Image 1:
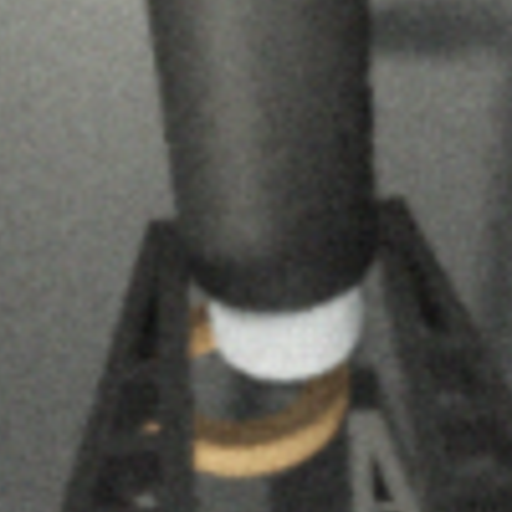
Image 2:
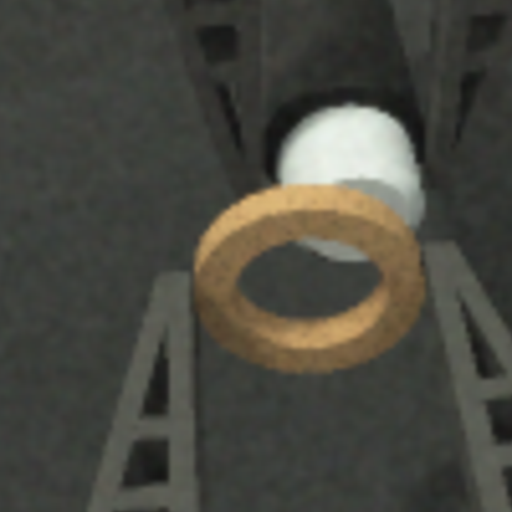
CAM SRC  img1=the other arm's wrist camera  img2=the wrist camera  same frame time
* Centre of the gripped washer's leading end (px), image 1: [239, 368]
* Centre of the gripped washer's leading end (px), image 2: [308, 268]
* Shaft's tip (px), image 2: [356, 220]
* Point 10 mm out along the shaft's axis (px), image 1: [293, 384]
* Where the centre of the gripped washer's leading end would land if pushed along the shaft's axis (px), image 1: [234, 331]
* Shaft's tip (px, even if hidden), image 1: [288, 334]
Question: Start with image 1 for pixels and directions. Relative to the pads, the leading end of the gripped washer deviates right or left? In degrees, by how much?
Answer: Hard to tell from this view: probably between 6.0 degrees left and 26.0 degrees right. I'd look again from closer, or from another side.
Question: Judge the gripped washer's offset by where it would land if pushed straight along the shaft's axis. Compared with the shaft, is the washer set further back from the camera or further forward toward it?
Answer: Further back
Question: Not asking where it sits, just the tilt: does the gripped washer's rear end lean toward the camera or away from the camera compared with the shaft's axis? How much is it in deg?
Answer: Toward, 0.4 degrees
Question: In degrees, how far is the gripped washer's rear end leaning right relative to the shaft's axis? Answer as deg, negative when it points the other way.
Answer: -2.3
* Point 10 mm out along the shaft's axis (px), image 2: [365, 272]
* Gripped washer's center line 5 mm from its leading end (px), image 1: [241, 392]
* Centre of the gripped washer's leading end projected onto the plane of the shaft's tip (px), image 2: [303, 231]
